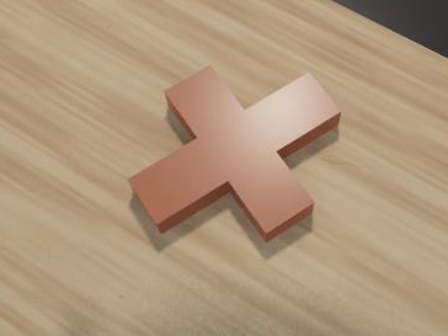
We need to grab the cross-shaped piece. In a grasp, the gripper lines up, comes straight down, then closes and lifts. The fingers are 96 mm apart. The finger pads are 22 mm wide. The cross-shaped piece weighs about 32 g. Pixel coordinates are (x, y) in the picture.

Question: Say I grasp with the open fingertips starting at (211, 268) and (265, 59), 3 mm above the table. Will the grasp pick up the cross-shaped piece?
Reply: Yes
